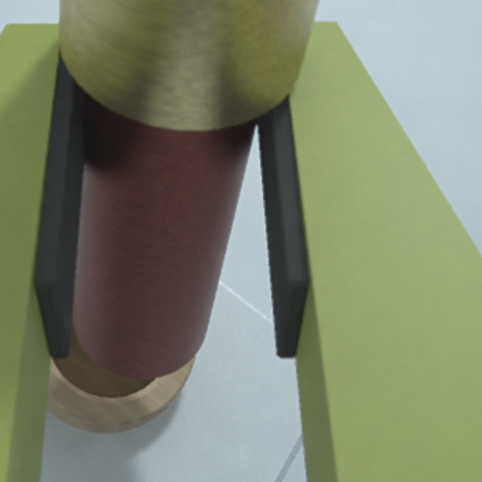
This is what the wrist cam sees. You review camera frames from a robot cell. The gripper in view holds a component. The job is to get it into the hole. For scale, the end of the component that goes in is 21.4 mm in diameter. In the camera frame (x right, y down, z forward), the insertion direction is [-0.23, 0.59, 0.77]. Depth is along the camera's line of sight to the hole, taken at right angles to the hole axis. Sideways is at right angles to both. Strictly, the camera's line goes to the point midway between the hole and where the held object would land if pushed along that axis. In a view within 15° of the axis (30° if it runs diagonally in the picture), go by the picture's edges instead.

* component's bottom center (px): (140, 313)
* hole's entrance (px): (110, 328)
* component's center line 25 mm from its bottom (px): (154, 219)
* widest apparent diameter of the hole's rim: 131 px
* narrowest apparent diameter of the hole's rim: 125 px
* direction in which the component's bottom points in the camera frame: [-0.09, 0.75, 0.66]
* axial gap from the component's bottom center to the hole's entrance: 17.2 mm
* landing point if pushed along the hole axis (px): (119, 347)
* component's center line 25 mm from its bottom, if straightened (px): (179, 251)
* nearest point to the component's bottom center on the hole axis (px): (131, 293)
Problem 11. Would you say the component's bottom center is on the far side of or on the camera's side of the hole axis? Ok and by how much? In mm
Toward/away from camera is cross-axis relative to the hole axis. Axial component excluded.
2.0 mm to the camera's side
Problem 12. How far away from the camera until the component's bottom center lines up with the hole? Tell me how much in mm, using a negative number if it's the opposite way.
2.0
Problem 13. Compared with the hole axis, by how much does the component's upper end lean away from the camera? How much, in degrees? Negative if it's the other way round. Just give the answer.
6
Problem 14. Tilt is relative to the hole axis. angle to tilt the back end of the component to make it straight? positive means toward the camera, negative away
+6°
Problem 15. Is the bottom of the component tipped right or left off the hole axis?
right
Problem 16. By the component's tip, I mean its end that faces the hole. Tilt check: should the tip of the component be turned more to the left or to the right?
left
